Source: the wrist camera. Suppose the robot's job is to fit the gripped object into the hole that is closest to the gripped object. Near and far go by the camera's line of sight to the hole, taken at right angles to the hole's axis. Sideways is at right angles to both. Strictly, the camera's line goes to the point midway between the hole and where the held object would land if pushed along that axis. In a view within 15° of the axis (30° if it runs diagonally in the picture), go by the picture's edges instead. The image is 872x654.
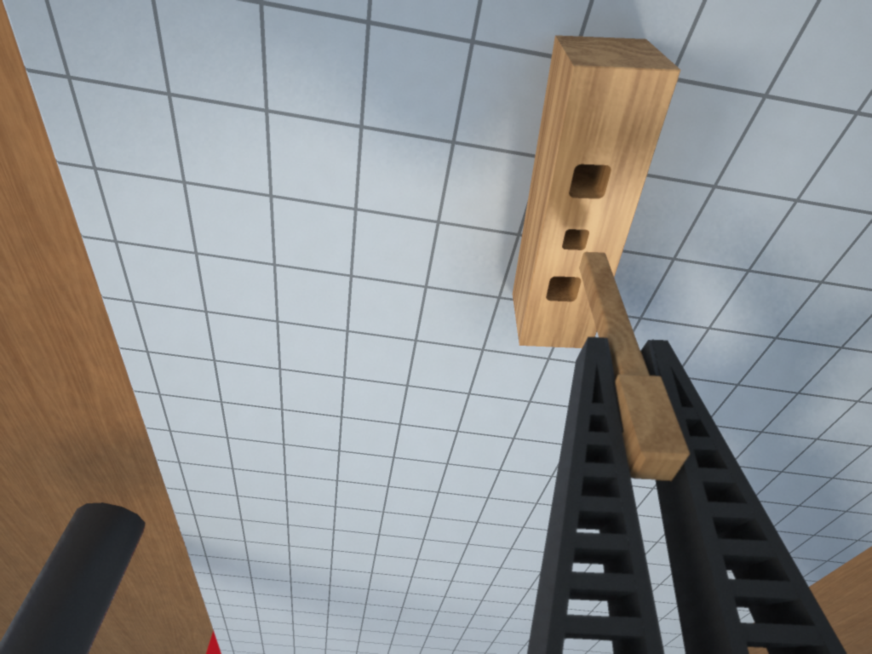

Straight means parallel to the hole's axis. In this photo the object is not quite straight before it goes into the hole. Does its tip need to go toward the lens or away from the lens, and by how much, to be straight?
Away from the lens, 2°
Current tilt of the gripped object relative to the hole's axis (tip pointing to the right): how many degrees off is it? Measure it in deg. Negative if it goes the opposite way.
1
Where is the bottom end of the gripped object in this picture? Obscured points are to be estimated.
(592, 260)
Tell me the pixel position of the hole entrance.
(575, 239)
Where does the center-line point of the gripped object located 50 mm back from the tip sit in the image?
(629, 378)
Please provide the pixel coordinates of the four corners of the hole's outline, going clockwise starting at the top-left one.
(565, 228), (590, 229), (584, 250), (561, 249)
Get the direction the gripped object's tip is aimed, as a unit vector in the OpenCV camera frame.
[0.03, -0.68, 0.73]
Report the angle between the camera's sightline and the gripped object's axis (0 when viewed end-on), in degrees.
39°
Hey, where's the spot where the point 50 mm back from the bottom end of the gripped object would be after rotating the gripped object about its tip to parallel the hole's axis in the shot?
(631, 373)
